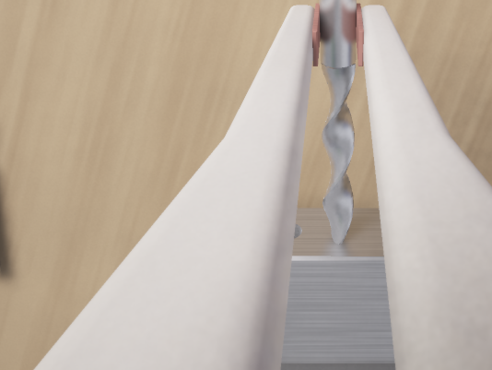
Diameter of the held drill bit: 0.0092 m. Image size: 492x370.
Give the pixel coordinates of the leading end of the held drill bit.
(338, 232)
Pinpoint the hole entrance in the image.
(286, 231)
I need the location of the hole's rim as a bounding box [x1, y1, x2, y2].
[270, 222, 302, 240]
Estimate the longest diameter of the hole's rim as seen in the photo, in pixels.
31
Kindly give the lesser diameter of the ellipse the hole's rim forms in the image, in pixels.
17
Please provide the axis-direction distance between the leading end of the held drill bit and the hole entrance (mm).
1.1
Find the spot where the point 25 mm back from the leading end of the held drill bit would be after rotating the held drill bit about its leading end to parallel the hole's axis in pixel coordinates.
(338, 154)
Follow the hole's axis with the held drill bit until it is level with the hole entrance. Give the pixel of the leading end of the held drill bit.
(338, 236)
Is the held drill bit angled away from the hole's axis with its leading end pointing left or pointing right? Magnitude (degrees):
1° right
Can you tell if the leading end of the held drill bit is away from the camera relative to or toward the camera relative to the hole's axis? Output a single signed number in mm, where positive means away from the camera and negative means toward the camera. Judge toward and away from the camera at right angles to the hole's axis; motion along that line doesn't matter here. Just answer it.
-3.4
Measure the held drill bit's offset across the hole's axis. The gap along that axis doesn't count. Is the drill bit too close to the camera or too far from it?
Too close
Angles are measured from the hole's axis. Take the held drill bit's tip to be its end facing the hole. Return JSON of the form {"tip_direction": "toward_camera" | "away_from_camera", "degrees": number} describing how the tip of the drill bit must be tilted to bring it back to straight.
{"tip_direction": "toward_camera", "degrees": 12}
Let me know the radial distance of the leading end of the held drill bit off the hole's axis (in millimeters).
16.0
